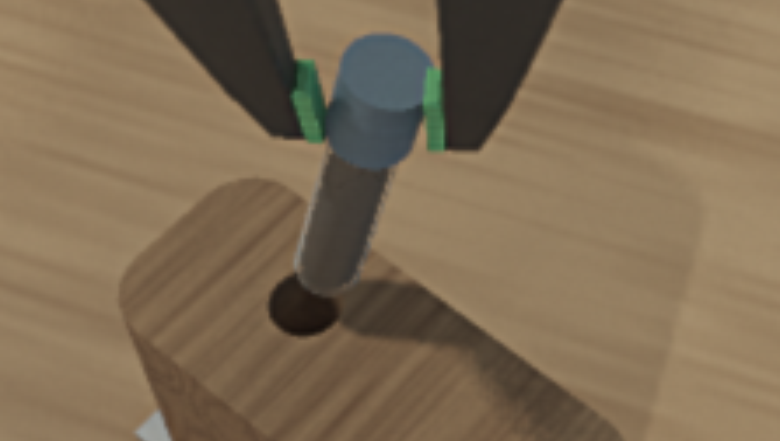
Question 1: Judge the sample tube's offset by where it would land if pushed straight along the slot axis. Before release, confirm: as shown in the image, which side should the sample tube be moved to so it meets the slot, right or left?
Left

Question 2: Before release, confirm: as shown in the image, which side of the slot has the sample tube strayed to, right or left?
Right

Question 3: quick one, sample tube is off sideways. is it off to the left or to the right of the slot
to the right

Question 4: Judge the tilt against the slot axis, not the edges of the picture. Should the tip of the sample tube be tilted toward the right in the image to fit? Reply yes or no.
yes
